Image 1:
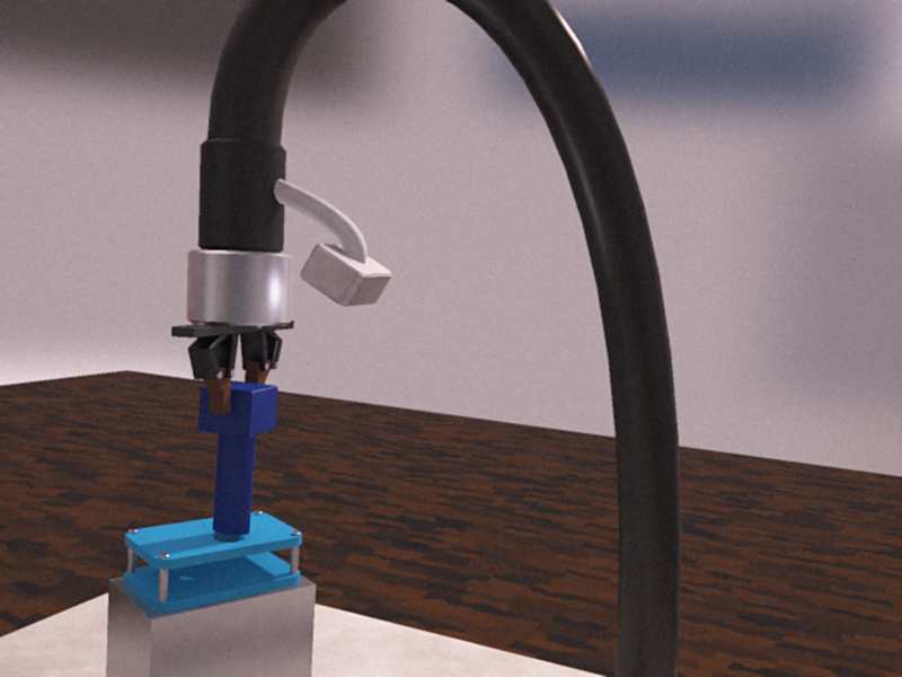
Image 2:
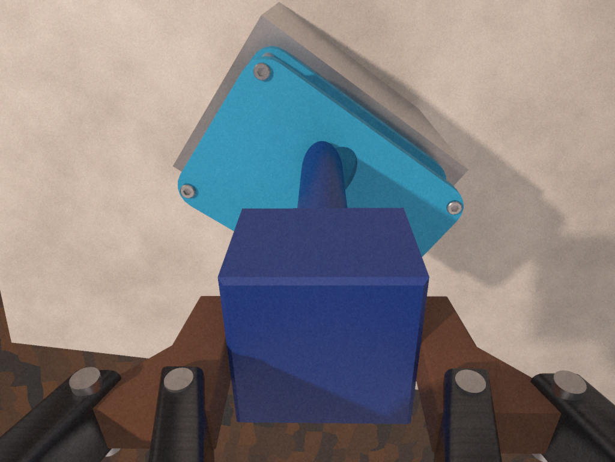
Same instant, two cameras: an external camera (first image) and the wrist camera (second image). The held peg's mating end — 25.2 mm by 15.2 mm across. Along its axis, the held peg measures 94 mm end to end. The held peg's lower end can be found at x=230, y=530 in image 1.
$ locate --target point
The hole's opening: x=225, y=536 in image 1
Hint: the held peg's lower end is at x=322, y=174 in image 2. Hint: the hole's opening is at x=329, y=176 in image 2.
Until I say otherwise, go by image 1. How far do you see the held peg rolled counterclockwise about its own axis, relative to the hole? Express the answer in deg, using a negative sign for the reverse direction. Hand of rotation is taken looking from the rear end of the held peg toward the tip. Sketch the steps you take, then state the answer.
Across its tip, its midline runs from x=213, y=528 to x=248, y=533
Matched to the hole, that would run from x=222, y=525 to x=239, y=536
So it's rolled about 36° counterclockwise
Answer: 36

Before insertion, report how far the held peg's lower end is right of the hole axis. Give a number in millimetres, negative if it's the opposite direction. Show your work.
Tip at x=230, y=530, hole at x=225, y=536
Gap along the axis ≈ 3.4 mm
Pushed straight in, it lands at x=230, y=536
Its miss has a component of 5.5 px right
Scale that way ≈ 1.61 px/mm
Offset = 5.5 / 1.61 = 3.4 mm
Answer: 3.4

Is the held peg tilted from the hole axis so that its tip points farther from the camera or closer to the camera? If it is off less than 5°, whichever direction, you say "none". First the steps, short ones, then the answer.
If it were straight, the held peg would be seen about 72° from end-on
It's seen about 73° from end-on
Its rear end leans 73 - 72 = 1° farther from the camera, so its tip points closer to the camera
Answer: none

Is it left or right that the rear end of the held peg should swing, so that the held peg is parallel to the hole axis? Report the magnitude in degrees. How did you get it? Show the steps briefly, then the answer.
Tip at x=230, y=530
50 mm back along its center line: x=235, y=453
If it were straight, that would be at x=234, y=454
The difference has a component of 1.9 px right
At about 1.62 px/mm, that's 1.9 / 1.62 = 1.2 mm
Its rear end leans asin(1.2 / 50) = 1° that way, so its tip points left
Answer: left, 1°

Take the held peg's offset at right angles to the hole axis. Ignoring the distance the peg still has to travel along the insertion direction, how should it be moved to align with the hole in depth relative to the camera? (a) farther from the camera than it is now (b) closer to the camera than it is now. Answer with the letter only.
b
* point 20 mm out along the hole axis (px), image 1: x=226, y=506
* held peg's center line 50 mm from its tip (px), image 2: x=322, y=242
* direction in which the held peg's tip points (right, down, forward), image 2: [0.03, -0.47, 0.88]
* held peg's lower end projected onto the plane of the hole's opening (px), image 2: x=321, y=171

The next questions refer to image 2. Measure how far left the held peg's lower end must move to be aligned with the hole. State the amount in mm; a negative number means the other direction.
-2.8

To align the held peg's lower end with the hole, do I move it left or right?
right
